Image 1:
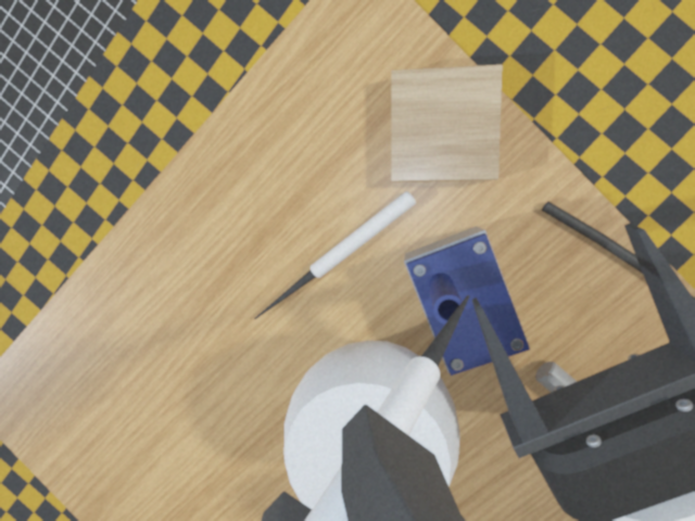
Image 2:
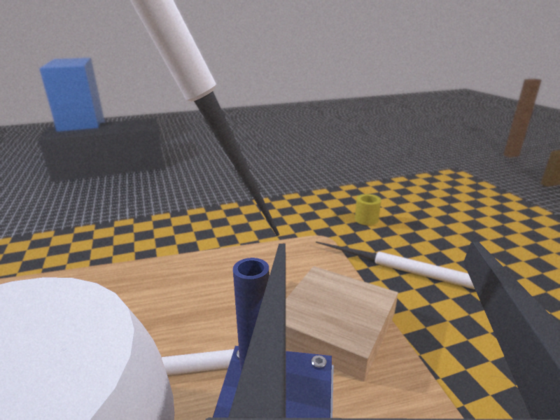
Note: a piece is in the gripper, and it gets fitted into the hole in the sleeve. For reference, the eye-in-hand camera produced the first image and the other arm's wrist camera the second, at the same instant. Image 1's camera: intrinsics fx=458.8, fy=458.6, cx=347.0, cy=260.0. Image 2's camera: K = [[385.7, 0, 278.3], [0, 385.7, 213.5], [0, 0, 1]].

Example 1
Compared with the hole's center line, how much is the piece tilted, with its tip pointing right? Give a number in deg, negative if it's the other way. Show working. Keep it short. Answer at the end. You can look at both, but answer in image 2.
Tip at (278, 235)
50 mm back along its center line: (205, 99)
If it were straight, that would be at (276, 81)
The difference has a component of 72.6 px left
At about 3.56 px/mm, that's 72.6 / 3.56 = 20.4 mm
Its back end leans asin(20.4 / 50) = 24° that way, so its tip points right
Final answer: +24

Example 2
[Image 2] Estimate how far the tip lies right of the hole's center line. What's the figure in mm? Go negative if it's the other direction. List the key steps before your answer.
Tip at (278, 235), hole at (251, 267)
Gap along the axis ≈ 10.7 mm
Pushed straight in, it lands at (278, 261)
Its miss has a component of 27.4 px right
Scale that way ≈ 2.87 px/mm
Offset = 27.4 / 2.87 = 9.5 mm
Final answer: +9.5

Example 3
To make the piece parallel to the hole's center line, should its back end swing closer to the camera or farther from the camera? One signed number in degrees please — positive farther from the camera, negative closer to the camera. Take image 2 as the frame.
+1

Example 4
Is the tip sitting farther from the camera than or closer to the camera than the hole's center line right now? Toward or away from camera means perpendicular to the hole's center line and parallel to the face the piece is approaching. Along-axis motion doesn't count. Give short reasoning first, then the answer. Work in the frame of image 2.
Image 2: tip at (278, 235), hole at (251, 267)
Image 1: tip at (468, 296), hole at (449, 310)
Let g be the gap along the axis, d the offset away from image 2's camera, and s the offset to the right in image 2
s ≈ 9.6 mm
In image 2 it looks 10.6 mm out along the axis: 0.81 g + 0.58 d - 0.03 s = 10.6
In image 1 it looks -3.0 mm out along the axis: 0.25 g - 0.94 d - 0.25 s = -3.0
Solving: g = 10.9 mm, d = 3.5 mm
Final answer: Farther

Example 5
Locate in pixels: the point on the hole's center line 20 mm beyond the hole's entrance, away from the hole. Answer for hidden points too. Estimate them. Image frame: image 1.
(453, 323)

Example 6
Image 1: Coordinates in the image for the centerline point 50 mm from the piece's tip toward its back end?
(426, 367)

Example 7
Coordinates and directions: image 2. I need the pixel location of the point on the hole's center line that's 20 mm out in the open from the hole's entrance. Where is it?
(248, 216)

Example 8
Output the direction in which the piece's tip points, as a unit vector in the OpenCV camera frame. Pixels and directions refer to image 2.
[0.41, 0.79, 0.45]

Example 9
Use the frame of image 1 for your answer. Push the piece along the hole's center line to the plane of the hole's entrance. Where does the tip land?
(465, 290)

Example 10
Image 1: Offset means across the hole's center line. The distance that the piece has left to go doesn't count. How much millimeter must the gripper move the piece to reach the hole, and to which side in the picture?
6.1 mm to the left

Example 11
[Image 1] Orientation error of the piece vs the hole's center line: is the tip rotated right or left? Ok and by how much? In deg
Right, 20°

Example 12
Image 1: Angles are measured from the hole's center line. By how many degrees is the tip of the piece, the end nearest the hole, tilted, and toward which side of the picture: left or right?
20° to the right
